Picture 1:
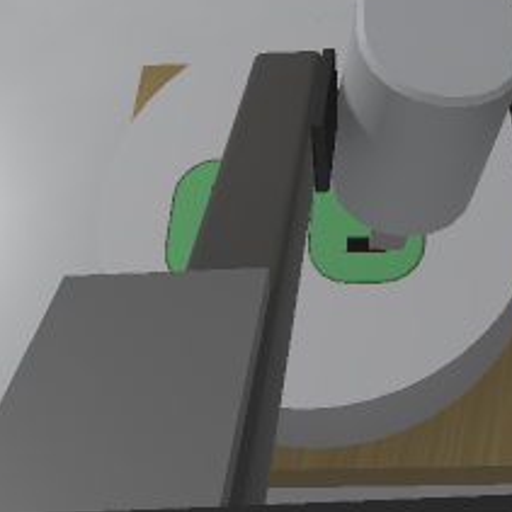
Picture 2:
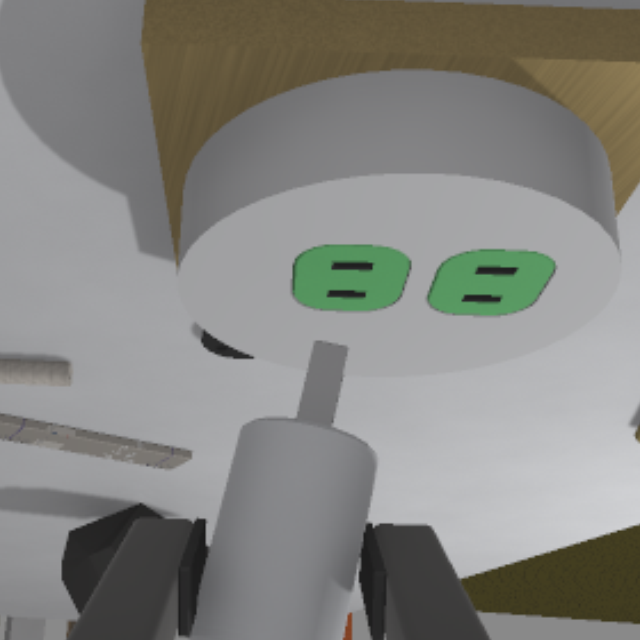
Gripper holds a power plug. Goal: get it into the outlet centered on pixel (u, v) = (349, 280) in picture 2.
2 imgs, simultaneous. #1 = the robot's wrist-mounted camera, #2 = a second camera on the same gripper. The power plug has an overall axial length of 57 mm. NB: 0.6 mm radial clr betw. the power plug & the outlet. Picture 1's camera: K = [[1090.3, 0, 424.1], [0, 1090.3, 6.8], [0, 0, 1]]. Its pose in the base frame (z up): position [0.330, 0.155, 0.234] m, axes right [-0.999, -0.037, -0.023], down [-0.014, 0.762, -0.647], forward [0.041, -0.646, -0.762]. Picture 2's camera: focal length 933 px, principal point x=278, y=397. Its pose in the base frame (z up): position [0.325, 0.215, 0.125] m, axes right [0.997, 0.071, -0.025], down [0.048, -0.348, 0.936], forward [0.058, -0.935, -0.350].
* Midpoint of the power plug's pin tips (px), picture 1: x=384, y=215
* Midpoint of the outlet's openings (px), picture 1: x=367, y=216
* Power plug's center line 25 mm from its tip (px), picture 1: x=407, y=141
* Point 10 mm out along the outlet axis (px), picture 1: x=364, y=192
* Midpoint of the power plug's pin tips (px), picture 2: x=329, y=357
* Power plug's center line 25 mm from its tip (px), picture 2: x=301, y=483
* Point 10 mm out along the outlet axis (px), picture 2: x=349, y=323
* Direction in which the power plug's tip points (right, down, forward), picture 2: [0.22, -0.91, 0.34]
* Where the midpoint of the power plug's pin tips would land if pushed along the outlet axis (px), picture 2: x=330, y=248
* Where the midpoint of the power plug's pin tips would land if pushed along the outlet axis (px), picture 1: x=390, y=273
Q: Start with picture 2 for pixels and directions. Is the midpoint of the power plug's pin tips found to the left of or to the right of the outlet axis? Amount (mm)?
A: 4 mm left
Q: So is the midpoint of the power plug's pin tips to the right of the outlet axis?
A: No
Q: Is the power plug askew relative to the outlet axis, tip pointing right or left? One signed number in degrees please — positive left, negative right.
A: -12
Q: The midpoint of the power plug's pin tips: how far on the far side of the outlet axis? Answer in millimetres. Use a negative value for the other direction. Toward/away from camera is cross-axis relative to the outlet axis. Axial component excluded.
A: -13
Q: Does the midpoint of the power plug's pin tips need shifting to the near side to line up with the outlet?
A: No
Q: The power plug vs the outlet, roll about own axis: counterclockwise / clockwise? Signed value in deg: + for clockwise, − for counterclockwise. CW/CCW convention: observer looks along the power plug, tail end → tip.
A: -1
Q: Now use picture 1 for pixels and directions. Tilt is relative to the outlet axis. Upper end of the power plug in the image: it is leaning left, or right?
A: right
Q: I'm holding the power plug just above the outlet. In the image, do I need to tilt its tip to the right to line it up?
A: Yes
